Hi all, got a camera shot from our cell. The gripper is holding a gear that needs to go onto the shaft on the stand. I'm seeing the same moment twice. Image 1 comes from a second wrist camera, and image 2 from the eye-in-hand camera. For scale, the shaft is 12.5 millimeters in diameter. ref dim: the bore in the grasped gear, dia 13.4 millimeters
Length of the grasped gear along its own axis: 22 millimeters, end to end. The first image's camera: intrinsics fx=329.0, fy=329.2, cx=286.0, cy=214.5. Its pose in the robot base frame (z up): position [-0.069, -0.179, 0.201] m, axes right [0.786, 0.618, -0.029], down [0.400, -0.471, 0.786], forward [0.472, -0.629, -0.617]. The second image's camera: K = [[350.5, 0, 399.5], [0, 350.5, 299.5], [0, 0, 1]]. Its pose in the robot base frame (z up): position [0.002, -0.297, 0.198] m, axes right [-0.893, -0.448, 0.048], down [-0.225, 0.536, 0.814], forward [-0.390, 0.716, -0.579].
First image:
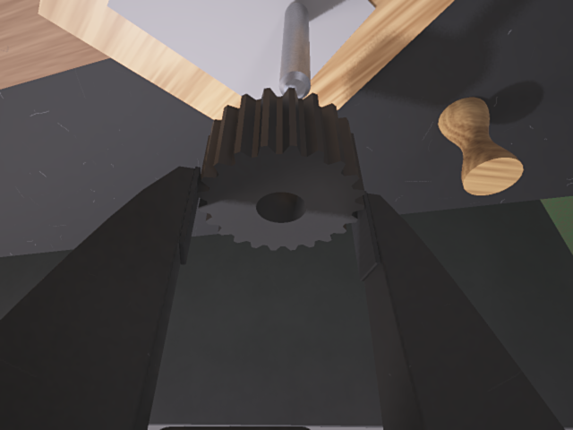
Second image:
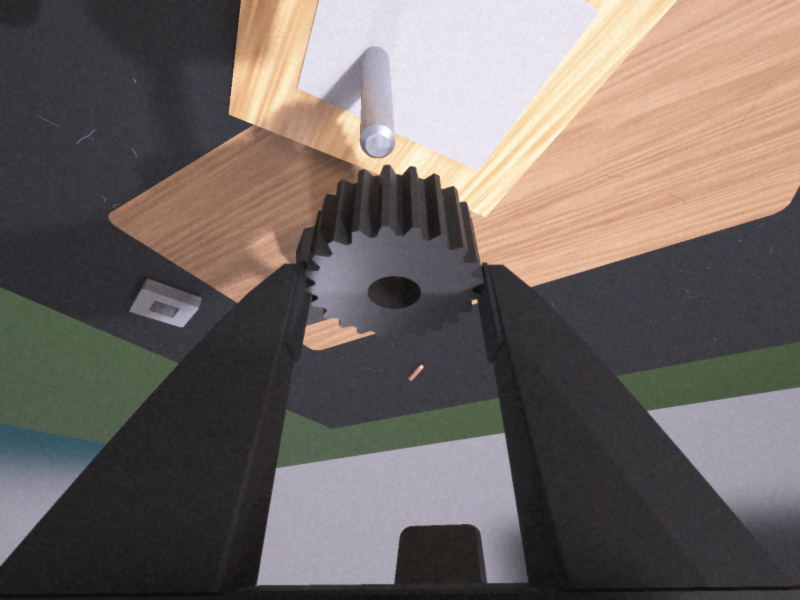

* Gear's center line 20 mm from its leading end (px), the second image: (394, 288)
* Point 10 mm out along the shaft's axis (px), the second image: (378, 162)
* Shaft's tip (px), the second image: (377, 145)
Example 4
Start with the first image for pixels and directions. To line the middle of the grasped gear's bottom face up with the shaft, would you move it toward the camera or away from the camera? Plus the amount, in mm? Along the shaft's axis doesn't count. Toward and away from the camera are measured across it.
Away, 3.4 mm
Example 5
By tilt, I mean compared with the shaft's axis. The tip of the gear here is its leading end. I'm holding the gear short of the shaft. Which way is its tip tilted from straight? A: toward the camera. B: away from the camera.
A
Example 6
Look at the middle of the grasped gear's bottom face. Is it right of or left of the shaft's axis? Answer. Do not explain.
Left
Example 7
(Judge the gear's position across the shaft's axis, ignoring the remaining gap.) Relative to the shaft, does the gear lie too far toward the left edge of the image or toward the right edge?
It lies too far toward the left edge.
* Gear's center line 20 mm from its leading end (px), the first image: (281, 204)
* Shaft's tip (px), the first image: (294, 89)
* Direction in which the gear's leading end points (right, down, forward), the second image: [-0.01, -0.80, 0.60]
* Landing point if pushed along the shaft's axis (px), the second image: (390, 152)
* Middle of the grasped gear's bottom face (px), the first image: (281, 152)
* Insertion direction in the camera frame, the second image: [-0.05, -0.81, 0.58]
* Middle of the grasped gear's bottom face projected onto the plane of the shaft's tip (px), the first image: (285, 80)
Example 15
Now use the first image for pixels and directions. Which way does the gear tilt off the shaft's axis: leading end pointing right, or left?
Left
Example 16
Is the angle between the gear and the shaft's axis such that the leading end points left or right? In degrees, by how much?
Left, 2 deg
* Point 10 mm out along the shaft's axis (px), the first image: (294, 104)
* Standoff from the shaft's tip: 40.8 mm
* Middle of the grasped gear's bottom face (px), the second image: (394, 233)
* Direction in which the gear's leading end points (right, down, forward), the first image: [-0.01, -0.80, 0.60]
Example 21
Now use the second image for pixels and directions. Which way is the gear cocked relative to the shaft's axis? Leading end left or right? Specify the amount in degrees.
Right, 2 deg
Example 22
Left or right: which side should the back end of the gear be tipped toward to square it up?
Right
